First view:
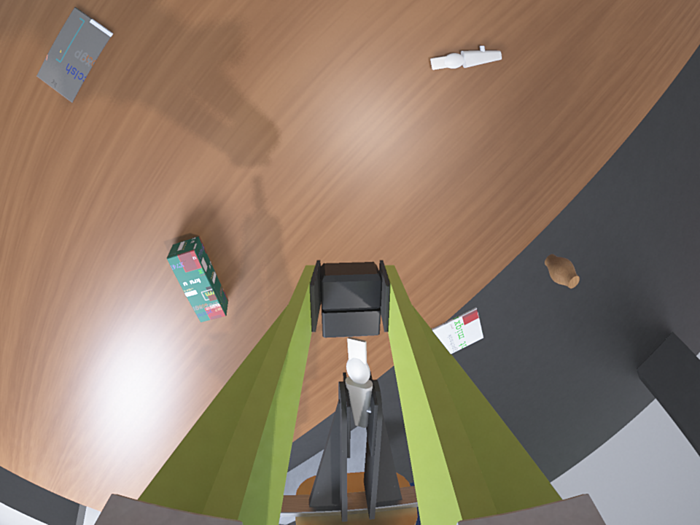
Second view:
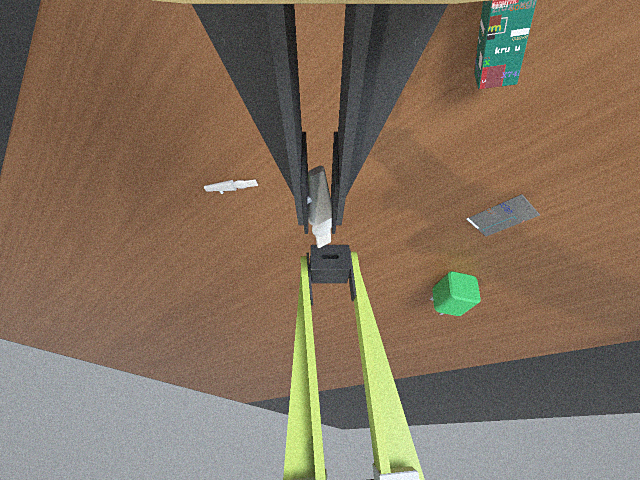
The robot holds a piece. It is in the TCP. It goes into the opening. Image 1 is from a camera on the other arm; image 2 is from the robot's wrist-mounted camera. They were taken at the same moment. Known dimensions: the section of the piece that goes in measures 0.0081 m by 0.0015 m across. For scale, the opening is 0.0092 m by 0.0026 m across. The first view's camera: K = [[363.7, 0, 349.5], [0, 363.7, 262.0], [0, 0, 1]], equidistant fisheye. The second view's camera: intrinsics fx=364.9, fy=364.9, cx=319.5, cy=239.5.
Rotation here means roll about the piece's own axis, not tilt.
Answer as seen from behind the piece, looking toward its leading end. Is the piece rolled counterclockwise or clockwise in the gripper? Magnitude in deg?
counterclockwise, 28.9 deg
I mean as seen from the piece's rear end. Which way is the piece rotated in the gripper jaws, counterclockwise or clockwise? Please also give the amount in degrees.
counterclockwise, 28.9 deg
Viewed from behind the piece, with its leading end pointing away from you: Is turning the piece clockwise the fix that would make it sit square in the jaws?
yes
